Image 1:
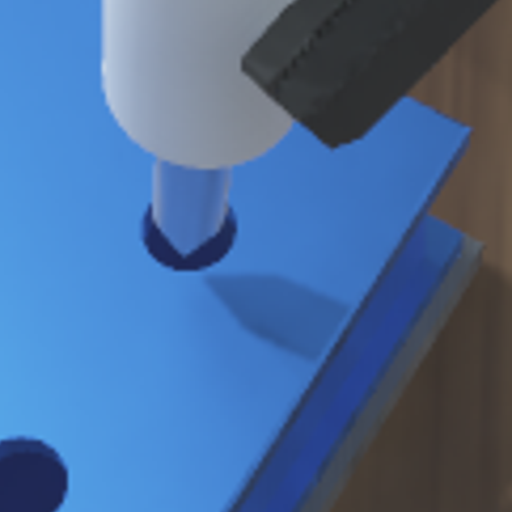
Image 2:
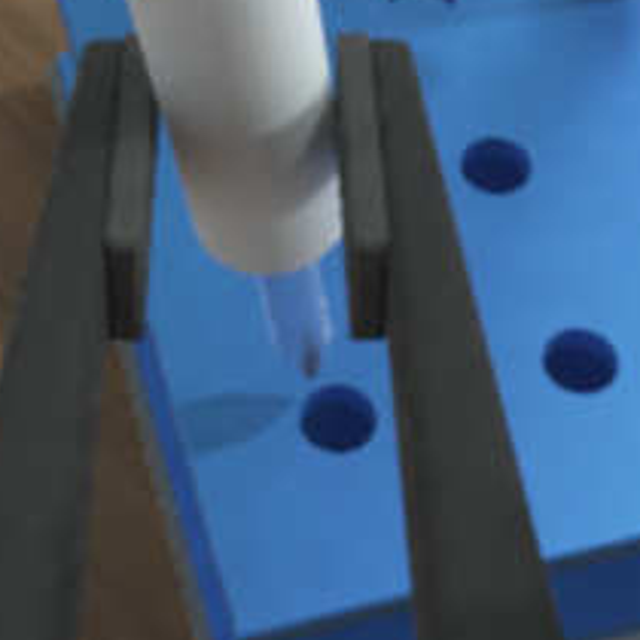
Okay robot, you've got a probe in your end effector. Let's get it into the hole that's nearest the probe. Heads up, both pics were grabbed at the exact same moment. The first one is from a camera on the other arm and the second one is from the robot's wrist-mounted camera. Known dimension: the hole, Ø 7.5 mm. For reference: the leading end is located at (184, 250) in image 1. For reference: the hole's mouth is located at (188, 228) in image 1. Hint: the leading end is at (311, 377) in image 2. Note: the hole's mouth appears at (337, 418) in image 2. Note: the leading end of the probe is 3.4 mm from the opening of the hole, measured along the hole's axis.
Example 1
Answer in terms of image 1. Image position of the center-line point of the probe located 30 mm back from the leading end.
(204, 73)
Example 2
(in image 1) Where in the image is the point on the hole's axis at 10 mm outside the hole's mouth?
(177, 168)
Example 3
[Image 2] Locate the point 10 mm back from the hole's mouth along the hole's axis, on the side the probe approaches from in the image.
(341, 363)
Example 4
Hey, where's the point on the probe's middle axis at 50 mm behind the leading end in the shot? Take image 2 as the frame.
(237, 58)
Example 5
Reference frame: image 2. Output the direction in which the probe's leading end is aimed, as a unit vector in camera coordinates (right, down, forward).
[0.14, 0.57, 0.81]
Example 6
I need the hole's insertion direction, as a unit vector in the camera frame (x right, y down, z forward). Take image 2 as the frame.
[0.00, 0.62, 0.78]
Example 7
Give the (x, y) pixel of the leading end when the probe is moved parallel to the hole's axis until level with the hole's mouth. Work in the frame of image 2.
(310, 395)
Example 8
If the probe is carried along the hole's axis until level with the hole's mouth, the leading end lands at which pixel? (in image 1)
(188, 269)
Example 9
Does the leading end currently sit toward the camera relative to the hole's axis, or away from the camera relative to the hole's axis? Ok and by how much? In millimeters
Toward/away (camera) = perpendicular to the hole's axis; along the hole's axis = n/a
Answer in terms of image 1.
Toward, 3.5 mm
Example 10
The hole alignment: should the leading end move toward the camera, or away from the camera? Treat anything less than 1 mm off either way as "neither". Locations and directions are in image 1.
Away
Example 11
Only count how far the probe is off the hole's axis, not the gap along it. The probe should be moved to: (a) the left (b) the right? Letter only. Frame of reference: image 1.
b
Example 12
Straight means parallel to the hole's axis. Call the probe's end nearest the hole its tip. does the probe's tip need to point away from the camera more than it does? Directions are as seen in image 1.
no
